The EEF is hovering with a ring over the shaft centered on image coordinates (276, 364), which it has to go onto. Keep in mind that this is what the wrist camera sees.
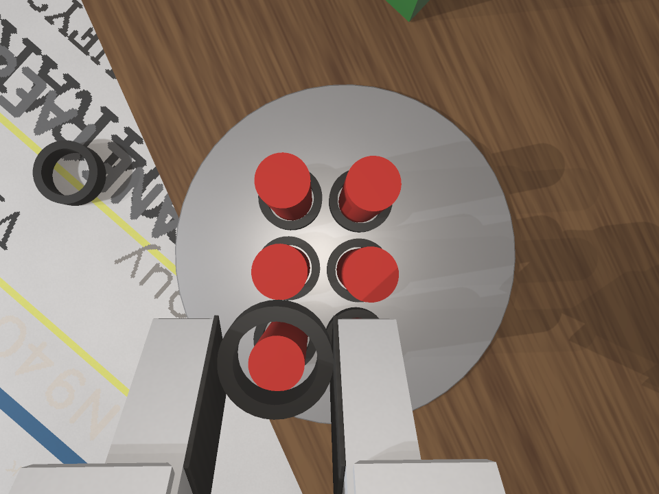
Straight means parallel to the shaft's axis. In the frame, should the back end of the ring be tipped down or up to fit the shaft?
up
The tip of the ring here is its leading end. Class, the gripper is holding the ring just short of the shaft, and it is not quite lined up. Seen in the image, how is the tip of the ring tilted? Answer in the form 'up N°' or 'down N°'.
up 5°
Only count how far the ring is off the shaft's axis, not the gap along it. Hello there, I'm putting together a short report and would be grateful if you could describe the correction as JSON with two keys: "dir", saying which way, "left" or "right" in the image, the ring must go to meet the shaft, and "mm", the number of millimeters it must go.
{"dir": "left", "mm": 2.9}
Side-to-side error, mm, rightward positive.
2.9 mm
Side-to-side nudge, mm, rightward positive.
-2.9 mm
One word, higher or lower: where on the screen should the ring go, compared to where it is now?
lower
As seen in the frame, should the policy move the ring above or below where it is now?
Below
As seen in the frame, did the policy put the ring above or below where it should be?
Above
